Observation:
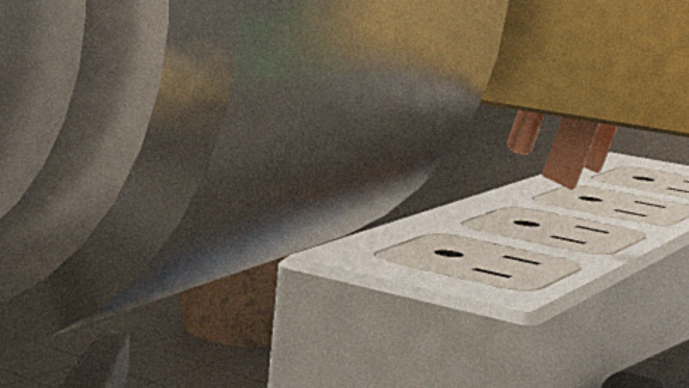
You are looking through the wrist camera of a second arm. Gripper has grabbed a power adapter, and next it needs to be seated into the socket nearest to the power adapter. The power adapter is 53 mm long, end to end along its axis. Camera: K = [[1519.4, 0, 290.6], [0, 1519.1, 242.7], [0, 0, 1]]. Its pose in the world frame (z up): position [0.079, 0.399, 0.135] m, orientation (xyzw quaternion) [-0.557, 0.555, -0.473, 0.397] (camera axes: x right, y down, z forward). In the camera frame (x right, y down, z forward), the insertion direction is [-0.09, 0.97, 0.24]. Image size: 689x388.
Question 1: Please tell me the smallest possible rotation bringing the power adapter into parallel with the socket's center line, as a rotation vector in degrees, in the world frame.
[-9, 14, 0]
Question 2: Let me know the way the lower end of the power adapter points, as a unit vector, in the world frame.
[0.24, 0.15, -0.96]
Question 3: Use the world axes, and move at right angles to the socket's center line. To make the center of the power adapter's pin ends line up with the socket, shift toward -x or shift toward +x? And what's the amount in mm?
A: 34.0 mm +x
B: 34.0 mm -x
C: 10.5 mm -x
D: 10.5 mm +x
D
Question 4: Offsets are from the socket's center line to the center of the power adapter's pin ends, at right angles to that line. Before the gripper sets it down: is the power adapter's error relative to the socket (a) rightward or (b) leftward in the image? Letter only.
b
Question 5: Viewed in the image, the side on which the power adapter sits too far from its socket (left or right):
Left
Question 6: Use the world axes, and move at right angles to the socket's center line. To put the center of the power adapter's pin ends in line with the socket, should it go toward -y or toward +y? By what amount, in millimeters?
-y, 6.1 mm
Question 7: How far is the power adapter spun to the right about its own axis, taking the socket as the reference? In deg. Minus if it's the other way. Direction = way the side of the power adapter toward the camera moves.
+1.4
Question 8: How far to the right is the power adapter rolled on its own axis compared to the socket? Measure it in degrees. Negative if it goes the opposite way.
+1.4
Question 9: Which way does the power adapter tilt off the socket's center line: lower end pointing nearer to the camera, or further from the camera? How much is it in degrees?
Further, 11.3°
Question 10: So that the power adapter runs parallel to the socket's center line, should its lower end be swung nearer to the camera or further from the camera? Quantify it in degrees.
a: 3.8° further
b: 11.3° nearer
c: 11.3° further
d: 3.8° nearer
b
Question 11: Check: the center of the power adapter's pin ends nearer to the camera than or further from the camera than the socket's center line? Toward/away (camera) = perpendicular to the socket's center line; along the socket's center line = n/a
Nearer
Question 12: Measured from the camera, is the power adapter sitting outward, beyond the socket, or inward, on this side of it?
Inward
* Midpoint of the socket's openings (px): (555, 229)
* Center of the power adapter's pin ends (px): (546, 163)
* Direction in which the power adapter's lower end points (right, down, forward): [-0.25, 0.86, 0.45]
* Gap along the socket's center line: 14.6 mm
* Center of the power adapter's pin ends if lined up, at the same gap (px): (565, 154)
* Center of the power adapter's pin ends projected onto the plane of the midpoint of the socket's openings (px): (536, 240)
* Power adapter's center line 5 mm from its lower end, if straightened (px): (549, 136)
